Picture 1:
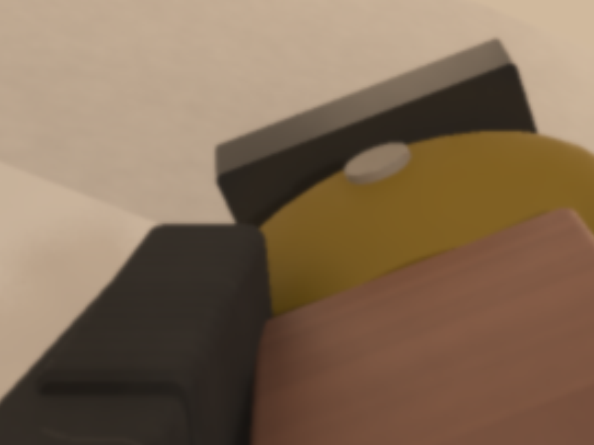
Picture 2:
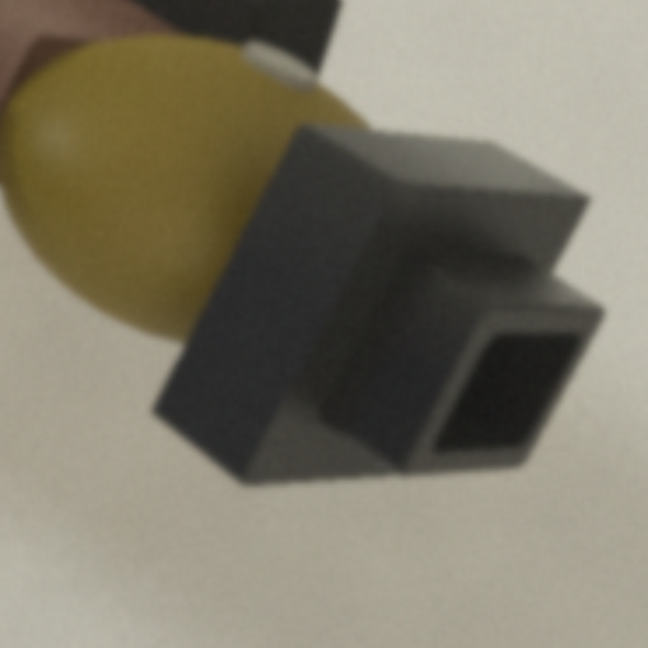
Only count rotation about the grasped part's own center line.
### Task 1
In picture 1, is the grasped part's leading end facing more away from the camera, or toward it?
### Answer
away
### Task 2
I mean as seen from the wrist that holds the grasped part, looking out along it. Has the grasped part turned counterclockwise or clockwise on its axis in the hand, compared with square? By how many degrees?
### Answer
counterclockwise, 19 degrees
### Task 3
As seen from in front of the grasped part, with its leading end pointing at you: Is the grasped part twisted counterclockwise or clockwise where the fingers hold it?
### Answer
clockwise
